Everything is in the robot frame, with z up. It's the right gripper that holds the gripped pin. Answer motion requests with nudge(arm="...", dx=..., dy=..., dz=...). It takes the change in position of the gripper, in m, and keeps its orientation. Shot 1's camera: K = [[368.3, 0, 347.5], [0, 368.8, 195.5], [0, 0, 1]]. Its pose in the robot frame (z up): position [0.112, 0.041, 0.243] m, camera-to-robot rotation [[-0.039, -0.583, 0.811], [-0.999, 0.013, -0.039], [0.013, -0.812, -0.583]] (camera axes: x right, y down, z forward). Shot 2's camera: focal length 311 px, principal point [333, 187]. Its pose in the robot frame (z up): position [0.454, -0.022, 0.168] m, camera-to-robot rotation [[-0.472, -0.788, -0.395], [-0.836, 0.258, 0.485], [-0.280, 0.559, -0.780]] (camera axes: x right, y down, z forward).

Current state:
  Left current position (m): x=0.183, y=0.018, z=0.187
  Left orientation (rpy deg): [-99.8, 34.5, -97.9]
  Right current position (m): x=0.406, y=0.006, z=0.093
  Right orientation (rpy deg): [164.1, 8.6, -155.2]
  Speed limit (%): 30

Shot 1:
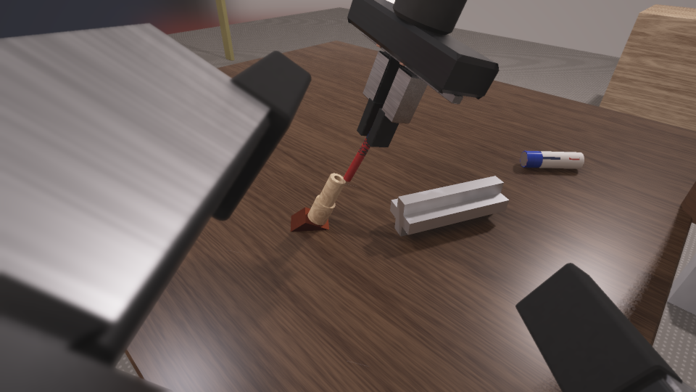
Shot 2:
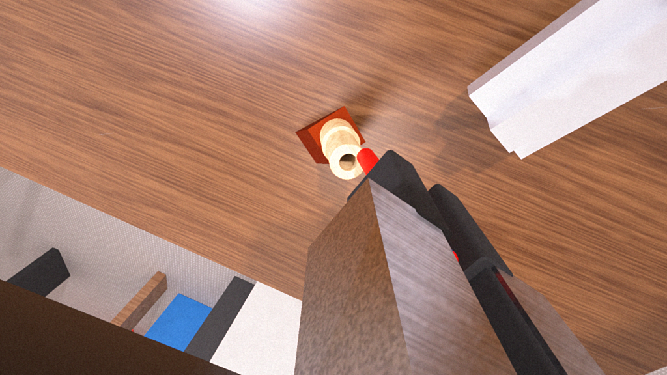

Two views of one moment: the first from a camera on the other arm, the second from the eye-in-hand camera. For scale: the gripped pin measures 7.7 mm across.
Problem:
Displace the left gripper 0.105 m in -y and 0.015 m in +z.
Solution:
nudge(arm="left", dx=0.000, dy=-0.105, dz=0.015)
